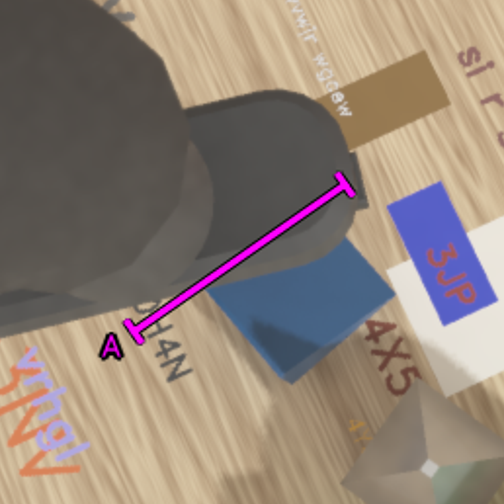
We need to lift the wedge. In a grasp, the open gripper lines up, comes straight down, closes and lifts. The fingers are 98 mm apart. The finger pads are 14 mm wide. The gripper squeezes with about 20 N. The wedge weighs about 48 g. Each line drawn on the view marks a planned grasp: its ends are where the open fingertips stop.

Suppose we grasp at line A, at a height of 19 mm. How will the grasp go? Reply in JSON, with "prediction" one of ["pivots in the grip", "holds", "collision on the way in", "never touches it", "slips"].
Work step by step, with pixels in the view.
Open fingertips: (133, 331) and (345, 184)
Way in: clear.
The fingers overlap it by 23 mm from their tips.
They meet a corner or a slope.
That's too steep for friction to hold.
Answer: {"prediction": "slips"}
